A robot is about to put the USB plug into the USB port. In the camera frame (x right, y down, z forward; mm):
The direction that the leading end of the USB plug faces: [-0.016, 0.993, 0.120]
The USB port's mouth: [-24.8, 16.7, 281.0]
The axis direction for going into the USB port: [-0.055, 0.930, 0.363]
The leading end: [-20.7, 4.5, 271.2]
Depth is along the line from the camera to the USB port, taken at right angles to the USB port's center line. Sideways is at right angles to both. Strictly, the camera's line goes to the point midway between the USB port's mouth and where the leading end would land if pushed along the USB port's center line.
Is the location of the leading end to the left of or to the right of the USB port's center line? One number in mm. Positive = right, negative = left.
+3.0

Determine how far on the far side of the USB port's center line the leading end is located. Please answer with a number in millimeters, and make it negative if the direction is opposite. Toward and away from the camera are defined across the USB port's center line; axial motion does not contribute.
-4.9

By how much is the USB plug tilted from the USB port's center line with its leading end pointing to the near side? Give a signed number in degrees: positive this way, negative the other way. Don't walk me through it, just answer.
+15

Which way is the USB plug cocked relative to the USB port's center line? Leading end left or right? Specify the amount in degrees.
1 degree right
